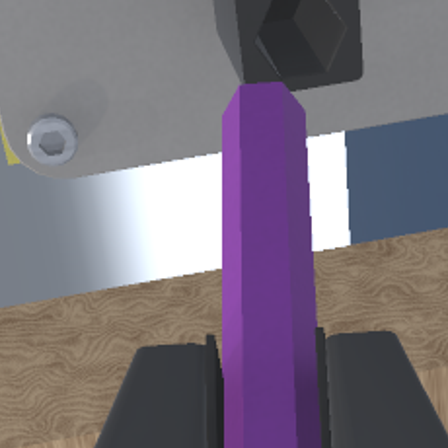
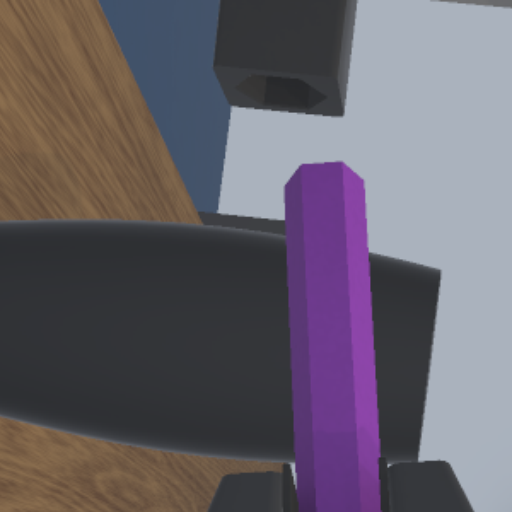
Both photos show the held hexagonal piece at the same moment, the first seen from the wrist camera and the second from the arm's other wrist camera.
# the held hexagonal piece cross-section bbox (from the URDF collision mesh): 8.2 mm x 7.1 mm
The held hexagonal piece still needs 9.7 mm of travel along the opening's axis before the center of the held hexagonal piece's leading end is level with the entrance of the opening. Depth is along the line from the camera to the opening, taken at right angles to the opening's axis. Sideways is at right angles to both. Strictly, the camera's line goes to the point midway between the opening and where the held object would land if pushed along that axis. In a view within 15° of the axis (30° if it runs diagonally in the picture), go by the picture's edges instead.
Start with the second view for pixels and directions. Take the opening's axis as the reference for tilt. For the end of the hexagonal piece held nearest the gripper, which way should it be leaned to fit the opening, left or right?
left
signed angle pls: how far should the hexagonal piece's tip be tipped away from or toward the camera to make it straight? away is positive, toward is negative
-18°
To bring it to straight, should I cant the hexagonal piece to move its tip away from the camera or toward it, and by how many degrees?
Tip toward the camera, 18°
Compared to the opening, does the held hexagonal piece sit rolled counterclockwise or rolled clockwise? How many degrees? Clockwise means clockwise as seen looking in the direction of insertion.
0°
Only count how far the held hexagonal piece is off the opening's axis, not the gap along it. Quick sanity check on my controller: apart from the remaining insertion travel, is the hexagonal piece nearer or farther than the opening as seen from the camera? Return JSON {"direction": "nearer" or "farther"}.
{"direction": "nearer"}
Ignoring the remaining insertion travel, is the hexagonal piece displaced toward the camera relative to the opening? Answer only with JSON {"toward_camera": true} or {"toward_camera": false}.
{"toward_camera": true}
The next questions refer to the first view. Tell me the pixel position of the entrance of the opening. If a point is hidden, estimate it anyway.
[300, 35]
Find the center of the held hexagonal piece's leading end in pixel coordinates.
[263, 113]
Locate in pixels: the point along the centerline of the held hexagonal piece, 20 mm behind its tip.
[267, 258]
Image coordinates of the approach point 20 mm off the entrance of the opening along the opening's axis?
[344, 105]
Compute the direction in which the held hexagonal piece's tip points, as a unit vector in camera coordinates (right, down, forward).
[-0.02, -0.82, 0.57]
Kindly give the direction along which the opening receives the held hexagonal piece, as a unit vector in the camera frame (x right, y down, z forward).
[-0.18, -0.60, 0.78]
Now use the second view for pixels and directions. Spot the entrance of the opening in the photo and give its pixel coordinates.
[280, 92]
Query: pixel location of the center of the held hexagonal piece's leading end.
[324, 183]
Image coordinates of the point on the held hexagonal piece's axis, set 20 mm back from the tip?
[333, 367]
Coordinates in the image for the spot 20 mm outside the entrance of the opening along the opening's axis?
[258, 287]
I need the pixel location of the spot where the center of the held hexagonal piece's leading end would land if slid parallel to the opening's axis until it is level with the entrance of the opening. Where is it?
[335, 85]
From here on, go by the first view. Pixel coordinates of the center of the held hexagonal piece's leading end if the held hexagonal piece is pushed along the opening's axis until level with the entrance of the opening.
[247, 79]
